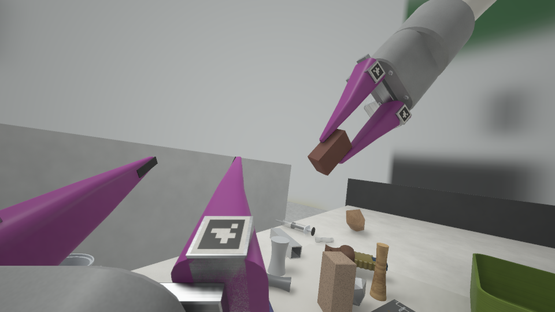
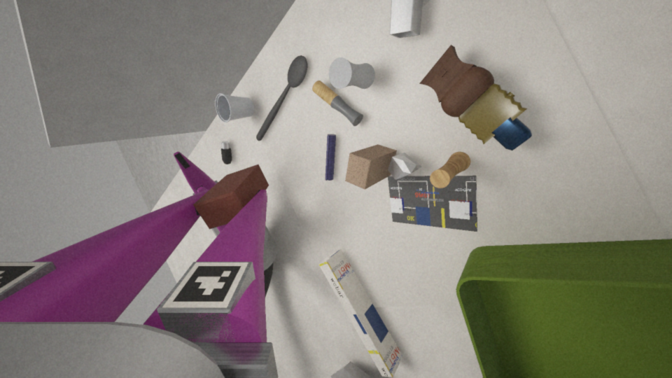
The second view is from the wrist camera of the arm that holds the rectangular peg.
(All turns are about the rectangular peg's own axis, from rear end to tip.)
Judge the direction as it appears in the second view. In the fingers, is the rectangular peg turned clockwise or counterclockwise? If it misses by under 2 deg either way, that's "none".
counterclockwise
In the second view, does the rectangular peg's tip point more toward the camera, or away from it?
away
